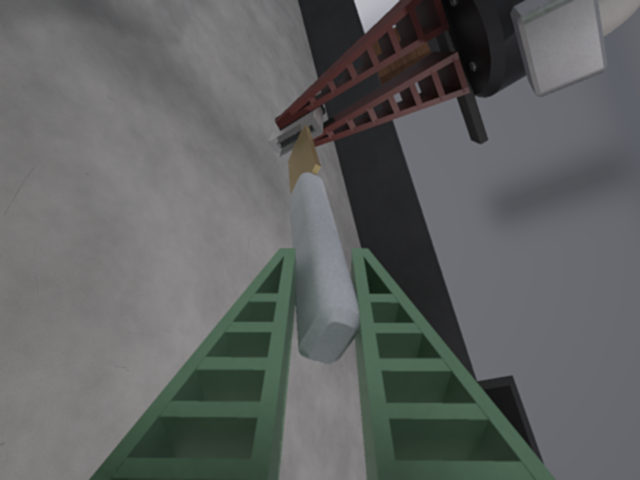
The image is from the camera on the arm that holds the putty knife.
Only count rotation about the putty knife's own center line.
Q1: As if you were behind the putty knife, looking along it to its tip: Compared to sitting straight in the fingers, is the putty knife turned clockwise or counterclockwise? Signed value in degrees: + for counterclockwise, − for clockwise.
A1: -27
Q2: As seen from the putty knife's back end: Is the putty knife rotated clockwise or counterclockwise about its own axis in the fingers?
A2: clockwise
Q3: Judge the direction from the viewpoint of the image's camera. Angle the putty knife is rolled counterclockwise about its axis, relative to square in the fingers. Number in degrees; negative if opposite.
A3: -27
